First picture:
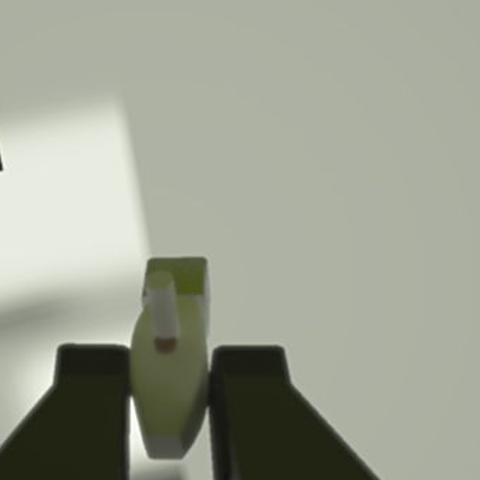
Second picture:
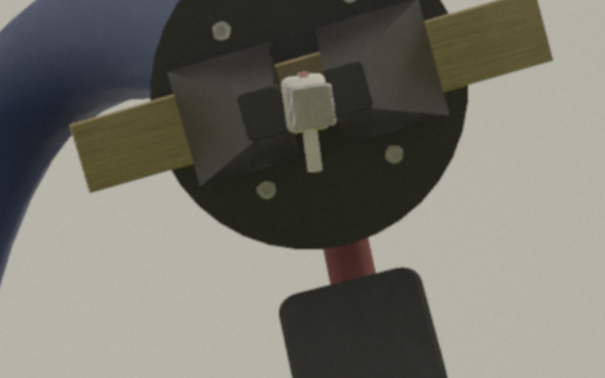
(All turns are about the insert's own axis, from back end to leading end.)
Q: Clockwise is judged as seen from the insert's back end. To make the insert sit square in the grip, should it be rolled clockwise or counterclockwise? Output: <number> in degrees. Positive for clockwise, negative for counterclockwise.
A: 8.0
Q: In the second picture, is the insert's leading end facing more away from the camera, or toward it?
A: Toward
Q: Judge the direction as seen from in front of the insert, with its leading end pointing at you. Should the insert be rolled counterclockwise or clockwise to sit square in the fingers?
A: Counterclockwise
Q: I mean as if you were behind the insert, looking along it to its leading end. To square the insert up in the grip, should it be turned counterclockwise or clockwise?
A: Clockwise
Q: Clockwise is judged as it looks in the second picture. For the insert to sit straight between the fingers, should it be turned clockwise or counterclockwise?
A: Counterclockwise
